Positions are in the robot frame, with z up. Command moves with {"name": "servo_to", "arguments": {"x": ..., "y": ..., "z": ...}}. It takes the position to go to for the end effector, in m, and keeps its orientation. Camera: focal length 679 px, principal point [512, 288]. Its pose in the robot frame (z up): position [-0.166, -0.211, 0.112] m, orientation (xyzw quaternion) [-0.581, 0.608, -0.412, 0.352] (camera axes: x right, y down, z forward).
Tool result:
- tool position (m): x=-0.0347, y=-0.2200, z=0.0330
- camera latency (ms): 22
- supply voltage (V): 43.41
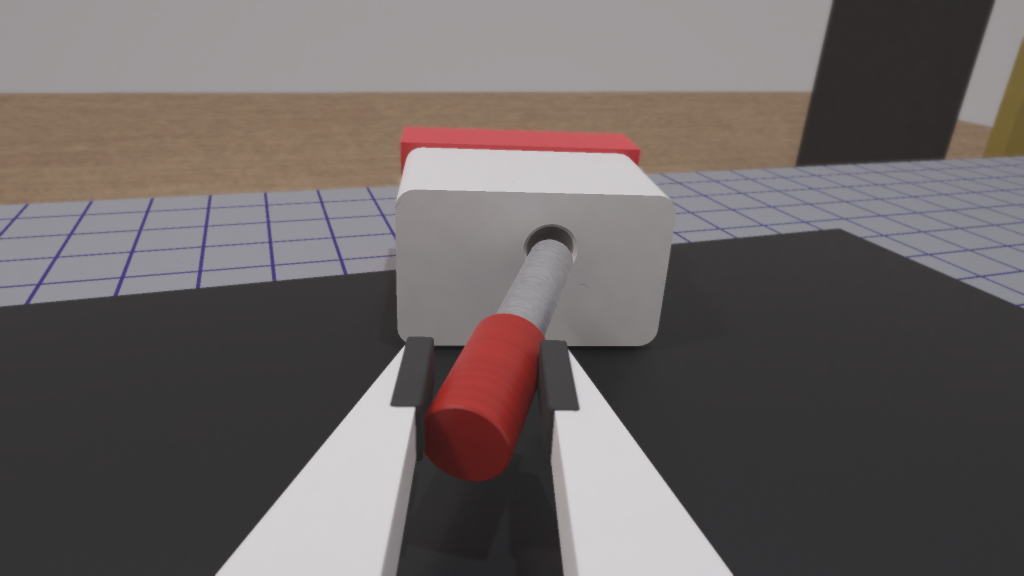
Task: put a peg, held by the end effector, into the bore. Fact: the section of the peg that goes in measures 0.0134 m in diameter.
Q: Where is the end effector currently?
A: x=-0.0347, y=-0.2200, z=0.0330
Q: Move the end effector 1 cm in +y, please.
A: {"name": "servo_to", "arguments": {"x": -0.0347, "y": -0.2100, "z": 0.0330}}
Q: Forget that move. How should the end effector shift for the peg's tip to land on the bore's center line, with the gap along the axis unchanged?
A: {"name": "servo_to", "arguments": {"x": -0.0347, "y": -0.2210, "z": 0.0328}}
